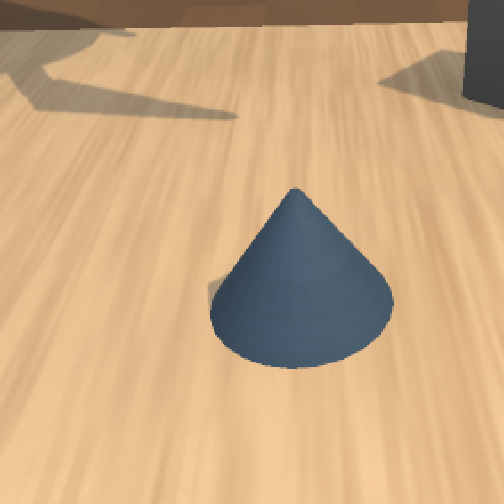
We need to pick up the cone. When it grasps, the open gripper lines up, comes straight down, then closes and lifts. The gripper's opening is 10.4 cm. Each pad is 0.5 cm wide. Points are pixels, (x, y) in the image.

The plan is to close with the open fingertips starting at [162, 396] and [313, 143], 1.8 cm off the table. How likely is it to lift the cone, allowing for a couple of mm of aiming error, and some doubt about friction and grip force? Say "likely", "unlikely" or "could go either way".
unlikely
